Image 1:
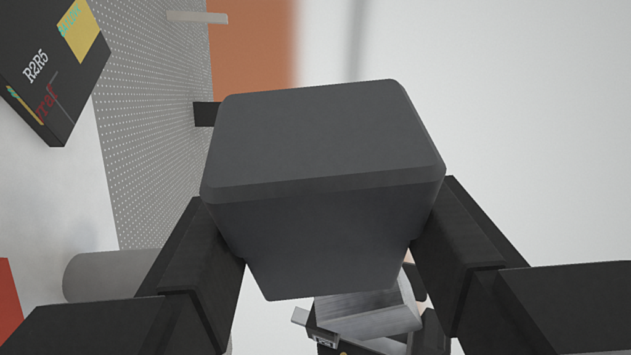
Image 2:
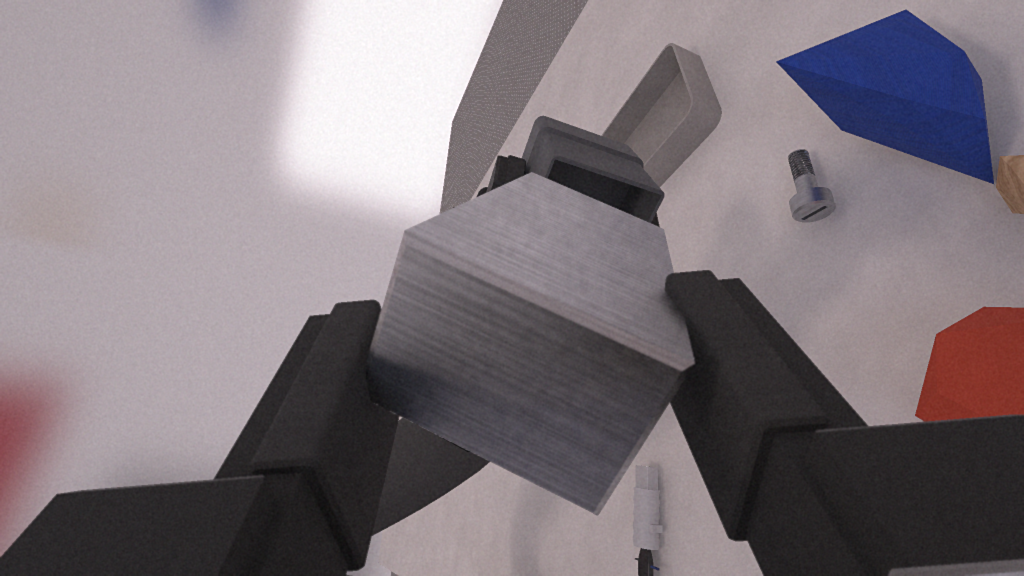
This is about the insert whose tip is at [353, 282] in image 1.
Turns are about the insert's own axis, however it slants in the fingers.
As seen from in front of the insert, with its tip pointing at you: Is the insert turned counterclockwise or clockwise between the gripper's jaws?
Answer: counterclockwise
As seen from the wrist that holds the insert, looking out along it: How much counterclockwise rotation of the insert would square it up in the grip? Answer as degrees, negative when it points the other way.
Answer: 26
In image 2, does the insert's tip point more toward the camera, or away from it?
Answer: away
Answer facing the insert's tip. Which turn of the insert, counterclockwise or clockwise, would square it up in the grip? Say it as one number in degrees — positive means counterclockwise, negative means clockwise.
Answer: -26
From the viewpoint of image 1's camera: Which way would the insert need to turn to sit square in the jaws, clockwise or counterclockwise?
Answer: clockwise
